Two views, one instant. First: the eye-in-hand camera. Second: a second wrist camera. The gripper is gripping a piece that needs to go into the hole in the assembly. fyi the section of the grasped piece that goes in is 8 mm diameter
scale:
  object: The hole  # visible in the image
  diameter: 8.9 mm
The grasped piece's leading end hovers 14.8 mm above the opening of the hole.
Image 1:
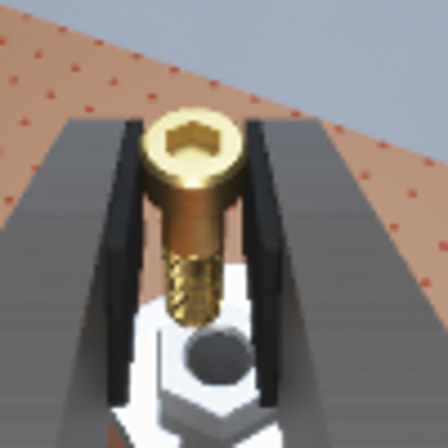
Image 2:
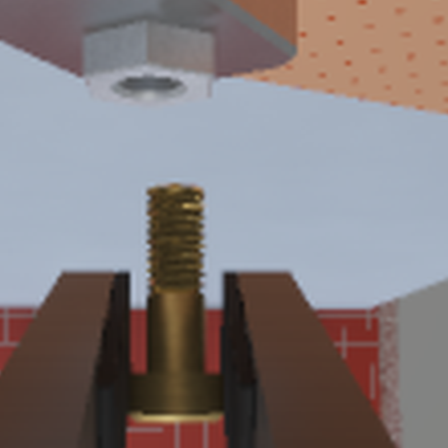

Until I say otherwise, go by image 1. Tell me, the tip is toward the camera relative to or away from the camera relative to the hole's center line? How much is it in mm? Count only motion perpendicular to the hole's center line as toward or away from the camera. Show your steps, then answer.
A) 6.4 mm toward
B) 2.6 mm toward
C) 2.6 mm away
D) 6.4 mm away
Image 1: tip at [193, 305], hole at [219, 355]
Image 2: tip at [175, 190], hole at [149, 88]
Let g be the gap along the axis, d the offset away from image 1's camera, and s the offset to the right in image 1
s ≈ -3.5 mm
In image 1 it looks 6.1 mm out along the axis: 0.56 g + 0.83 d + 0.02 s = 6.1
In image 2 it looks 13.3 mm out along the axis: 0.95 g + 0.31 d = 13.3
Solving: g = 14.8 mm, d = -2.6 mm
Final answer: B
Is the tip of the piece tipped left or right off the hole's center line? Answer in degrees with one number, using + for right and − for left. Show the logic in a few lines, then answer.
Tip at [193, 305]
30 mm back along its center line: [193, 143]
If it were straight, that would be at [193, 143]
The difference has a component of 0.0 px right
At about 8.92 px/mm, that's 0.0 / 8.92 = 0.0 mm
Its back end leans asin(0.0 / 30) = 0° that way
Final answer: 0
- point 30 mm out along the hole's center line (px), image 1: [222, 213]
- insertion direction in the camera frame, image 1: [0.00, 0.74, 0.68]
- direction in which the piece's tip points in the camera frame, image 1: [0.00, 0.74, 0.68]
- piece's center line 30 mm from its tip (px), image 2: [175, 419]
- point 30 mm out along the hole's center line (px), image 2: [148, 306]
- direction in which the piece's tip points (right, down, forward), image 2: [0.00, -0.99, 0.16]
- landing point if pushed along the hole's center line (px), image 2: [175, 82]
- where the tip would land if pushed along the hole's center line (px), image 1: [193, 370]
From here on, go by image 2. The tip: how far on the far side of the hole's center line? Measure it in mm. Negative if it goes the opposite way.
-2.6
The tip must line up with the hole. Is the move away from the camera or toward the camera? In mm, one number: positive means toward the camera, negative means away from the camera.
-2.6
